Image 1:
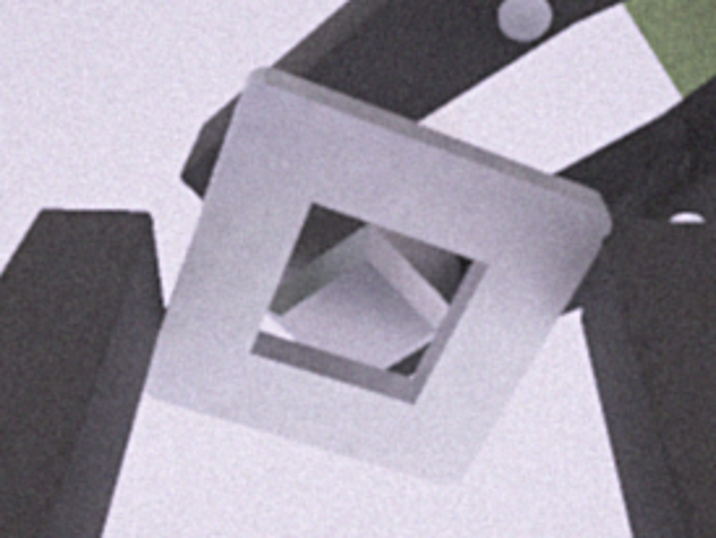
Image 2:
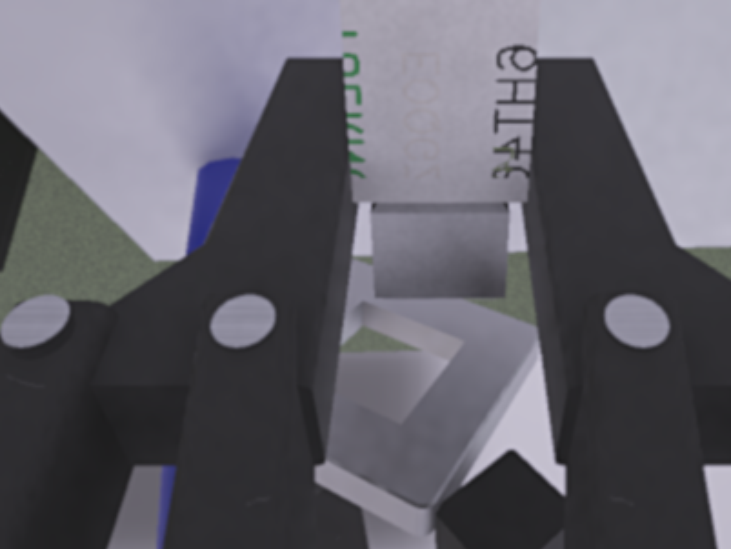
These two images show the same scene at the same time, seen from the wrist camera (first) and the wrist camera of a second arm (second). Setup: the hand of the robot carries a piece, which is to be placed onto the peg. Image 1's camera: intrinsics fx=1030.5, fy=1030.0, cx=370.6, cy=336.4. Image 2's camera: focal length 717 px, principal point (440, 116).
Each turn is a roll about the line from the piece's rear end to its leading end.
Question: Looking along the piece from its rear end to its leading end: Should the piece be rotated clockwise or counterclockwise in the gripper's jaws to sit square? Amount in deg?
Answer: 21 degrees counterclockwise
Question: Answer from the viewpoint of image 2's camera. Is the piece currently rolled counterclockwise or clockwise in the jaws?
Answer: Counterclockwise
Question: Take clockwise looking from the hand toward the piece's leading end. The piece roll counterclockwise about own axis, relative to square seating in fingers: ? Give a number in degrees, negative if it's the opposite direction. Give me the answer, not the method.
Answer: -21
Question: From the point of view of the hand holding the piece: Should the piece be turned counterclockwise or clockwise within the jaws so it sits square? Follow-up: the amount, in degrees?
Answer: 21 degrees counterclockwise
